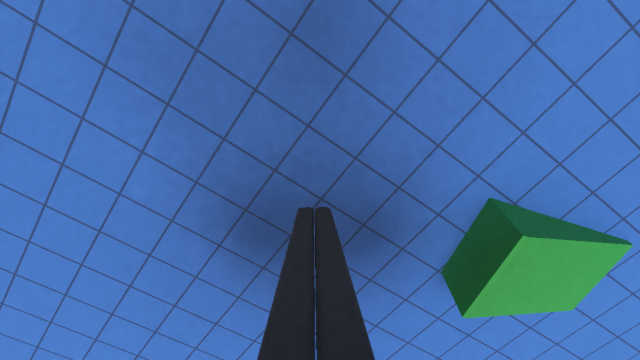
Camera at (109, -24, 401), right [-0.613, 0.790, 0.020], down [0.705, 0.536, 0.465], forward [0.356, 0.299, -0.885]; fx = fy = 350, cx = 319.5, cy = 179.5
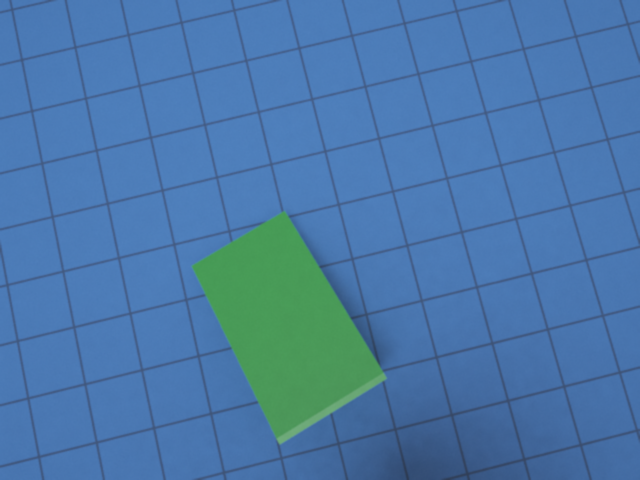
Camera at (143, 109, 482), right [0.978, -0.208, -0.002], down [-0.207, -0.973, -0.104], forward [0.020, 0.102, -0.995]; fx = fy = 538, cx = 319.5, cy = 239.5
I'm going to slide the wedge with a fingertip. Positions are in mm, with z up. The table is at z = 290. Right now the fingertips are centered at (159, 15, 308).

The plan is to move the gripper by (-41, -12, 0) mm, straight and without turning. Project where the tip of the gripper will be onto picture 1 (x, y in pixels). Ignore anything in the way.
(371, 97)

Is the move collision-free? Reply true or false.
true
